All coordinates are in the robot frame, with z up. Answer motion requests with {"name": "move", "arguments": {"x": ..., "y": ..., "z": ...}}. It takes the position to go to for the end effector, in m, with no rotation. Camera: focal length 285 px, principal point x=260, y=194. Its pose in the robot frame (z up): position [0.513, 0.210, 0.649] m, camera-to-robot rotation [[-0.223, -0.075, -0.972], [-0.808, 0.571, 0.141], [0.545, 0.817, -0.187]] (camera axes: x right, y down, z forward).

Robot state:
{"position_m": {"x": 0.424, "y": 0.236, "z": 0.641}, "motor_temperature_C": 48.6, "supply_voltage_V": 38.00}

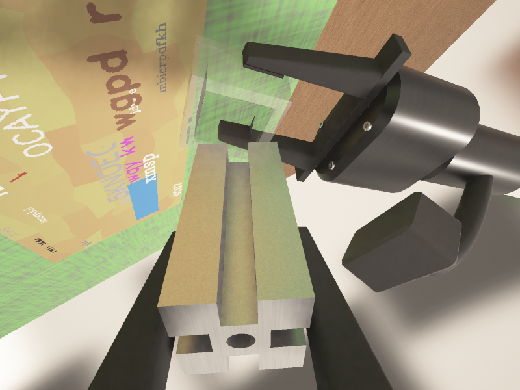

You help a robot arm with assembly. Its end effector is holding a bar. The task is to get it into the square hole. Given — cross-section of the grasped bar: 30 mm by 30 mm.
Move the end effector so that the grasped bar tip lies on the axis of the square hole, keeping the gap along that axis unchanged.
{"name": "move", "arguments": {"x": 0.423, "y": 0.240, "z": 0.640}}
